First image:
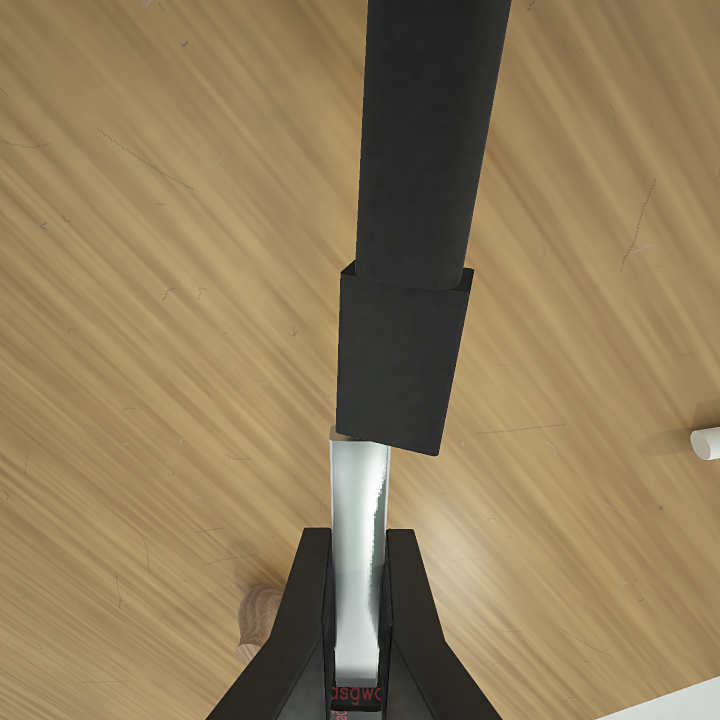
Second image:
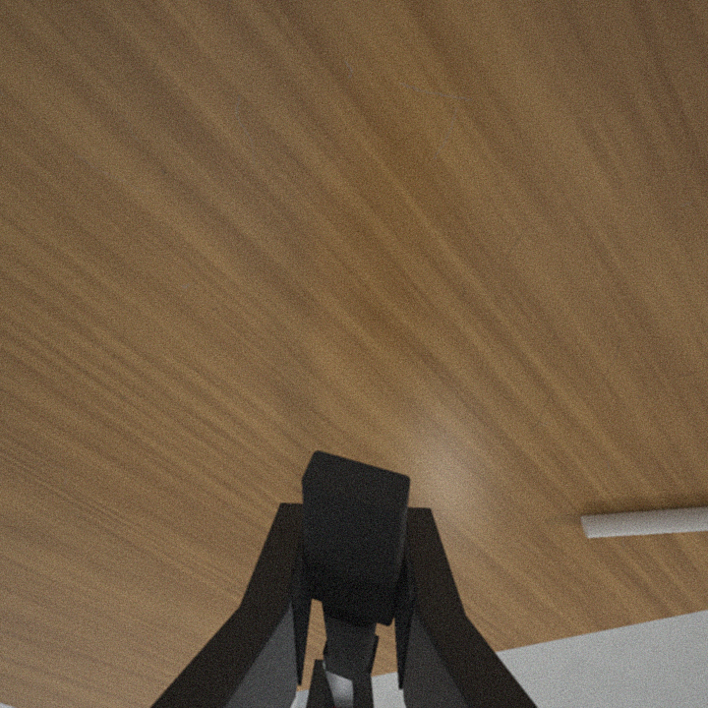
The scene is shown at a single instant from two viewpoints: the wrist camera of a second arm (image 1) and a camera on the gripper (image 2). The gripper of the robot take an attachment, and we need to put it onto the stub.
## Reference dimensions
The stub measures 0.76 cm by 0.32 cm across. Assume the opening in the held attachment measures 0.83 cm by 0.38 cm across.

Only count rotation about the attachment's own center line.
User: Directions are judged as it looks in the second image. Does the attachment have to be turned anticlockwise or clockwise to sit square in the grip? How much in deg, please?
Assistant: 16° anticlockwise
